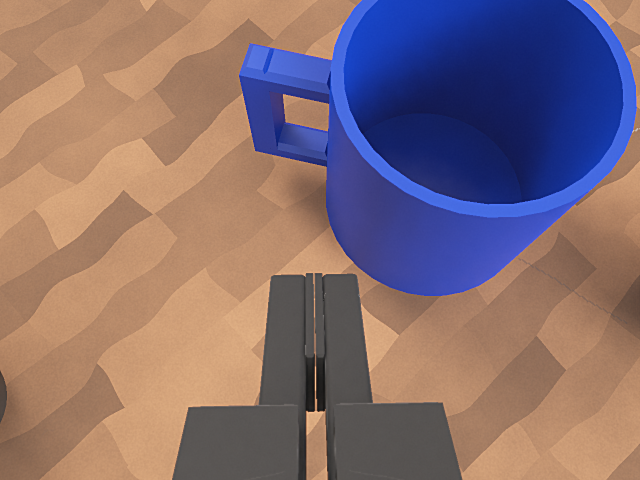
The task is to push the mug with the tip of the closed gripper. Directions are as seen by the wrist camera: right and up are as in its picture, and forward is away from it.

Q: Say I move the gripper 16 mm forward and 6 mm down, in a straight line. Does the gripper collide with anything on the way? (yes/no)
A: no

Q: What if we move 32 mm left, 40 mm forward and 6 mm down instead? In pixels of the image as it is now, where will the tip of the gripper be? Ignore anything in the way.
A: (217, 305)

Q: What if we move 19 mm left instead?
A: (241, 299)
